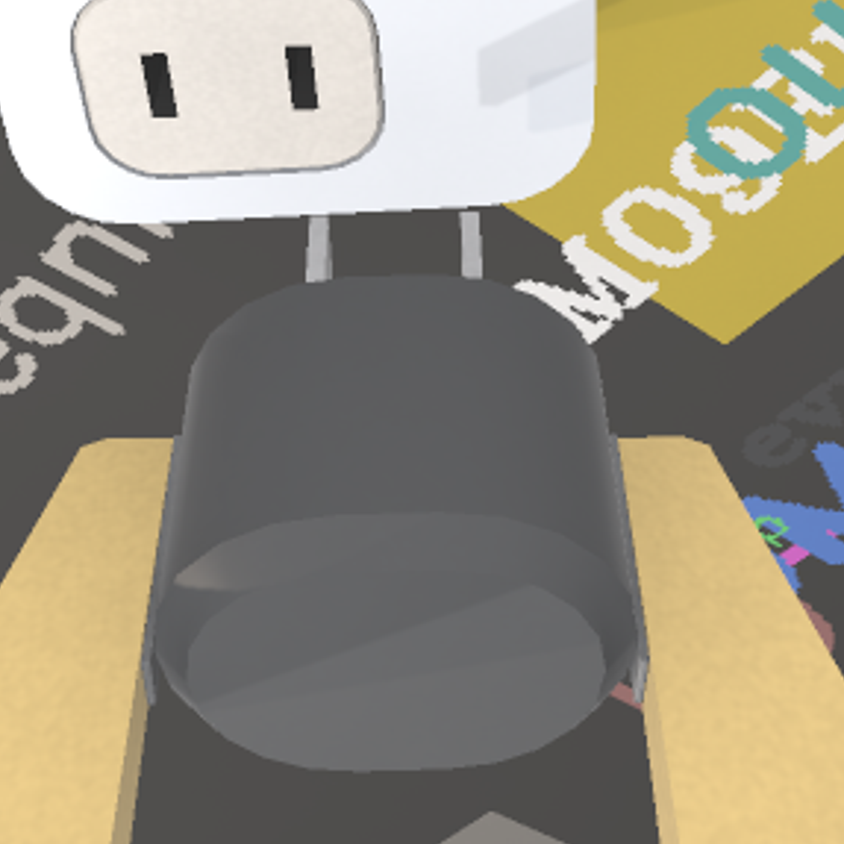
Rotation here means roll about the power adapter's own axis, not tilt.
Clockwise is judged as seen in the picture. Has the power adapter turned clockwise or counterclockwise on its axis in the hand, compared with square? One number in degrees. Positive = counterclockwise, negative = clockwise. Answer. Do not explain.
2.2
